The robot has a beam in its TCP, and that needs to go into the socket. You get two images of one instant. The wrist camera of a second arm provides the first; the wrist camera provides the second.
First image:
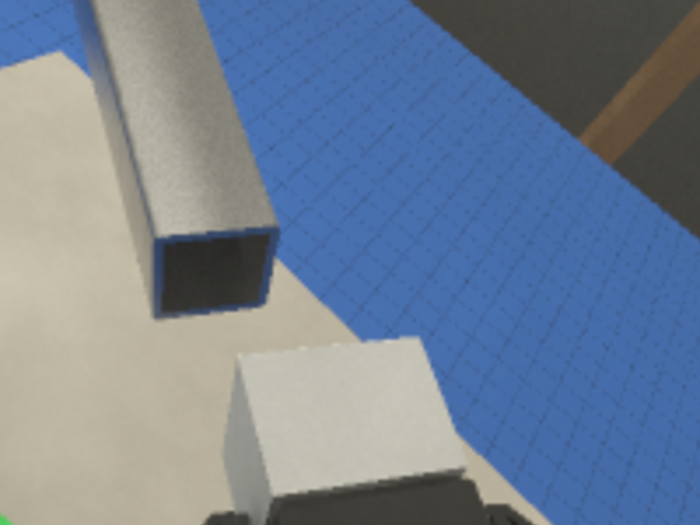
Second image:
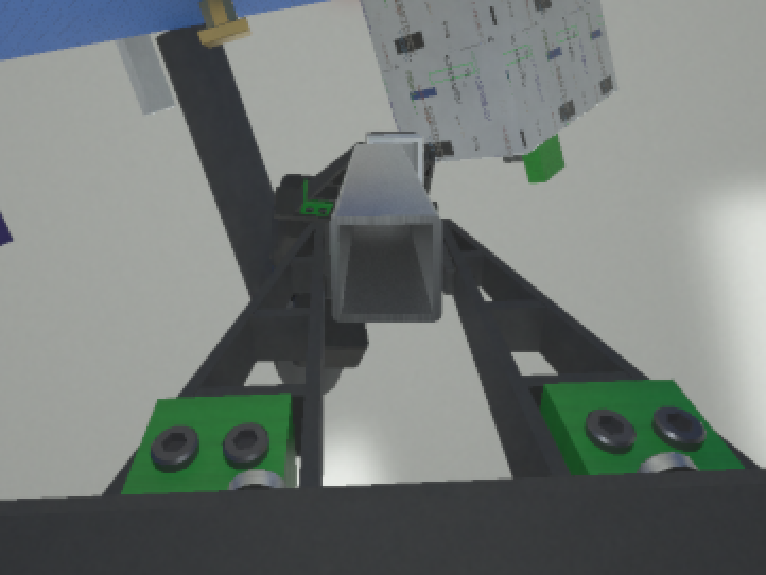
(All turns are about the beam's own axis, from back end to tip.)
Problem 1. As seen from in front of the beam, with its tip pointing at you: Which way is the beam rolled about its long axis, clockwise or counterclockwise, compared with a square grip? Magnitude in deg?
0°

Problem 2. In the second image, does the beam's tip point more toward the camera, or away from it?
away

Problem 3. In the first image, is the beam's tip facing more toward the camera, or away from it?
toward
